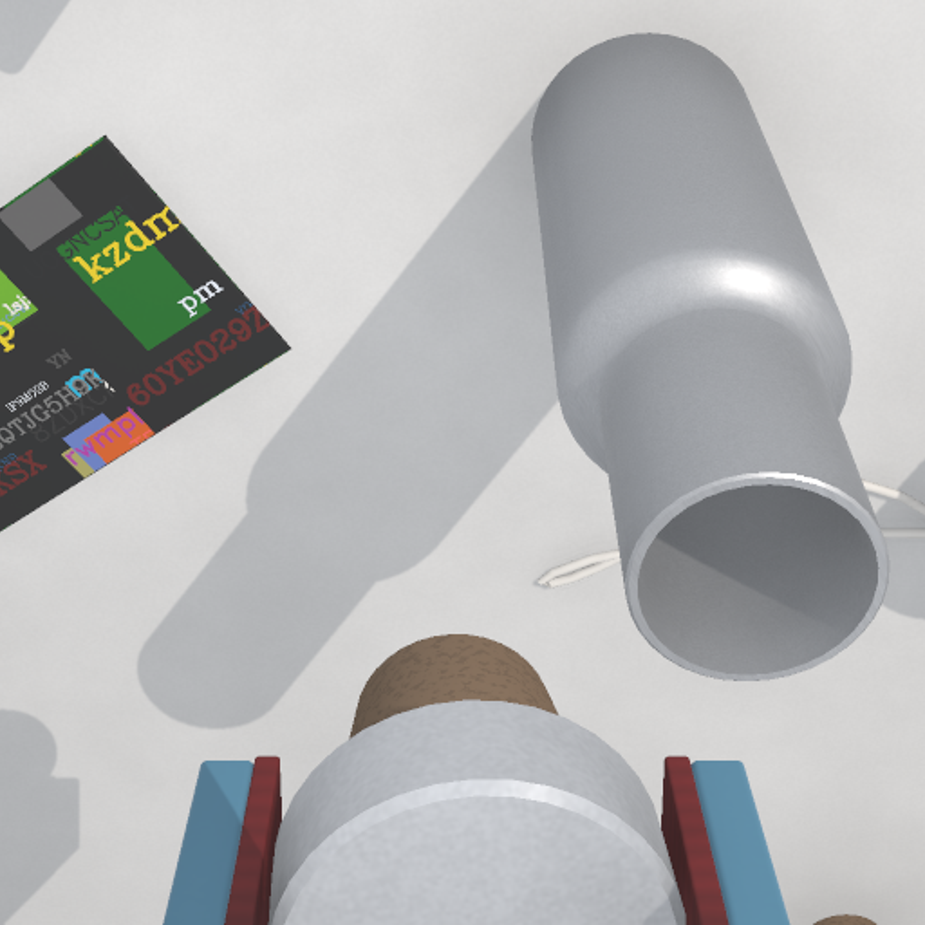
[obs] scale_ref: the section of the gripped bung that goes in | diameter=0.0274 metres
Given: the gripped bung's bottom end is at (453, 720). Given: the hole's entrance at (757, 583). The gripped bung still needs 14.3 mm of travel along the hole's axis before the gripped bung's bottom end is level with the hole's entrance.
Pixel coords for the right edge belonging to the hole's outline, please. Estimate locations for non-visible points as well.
(878, 569)

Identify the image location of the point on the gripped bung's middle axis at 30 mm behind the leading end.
(472, 902)

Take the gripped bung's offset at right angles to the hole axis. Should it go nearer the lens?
Yes

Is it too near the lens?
No

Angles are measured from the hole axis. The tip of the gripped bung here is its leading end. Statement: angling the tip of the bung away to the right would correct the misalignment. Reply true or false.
true

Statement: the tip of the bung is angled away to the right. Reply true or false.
false

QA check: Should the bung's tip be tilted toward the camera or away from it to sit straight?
The tip should be tilted 9° toward the camera.

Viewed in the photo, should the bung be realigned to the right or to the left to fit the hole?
Right

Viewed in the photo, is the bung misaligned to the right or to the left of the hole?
Left

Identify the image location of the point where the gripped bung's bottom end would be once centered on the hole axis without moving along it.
(779, 665)

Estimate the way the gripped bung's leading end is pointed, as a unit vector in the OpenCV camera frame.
[-0.06, -0.31, 0.95]

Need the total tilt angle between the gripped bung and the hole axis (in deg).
10 degrees
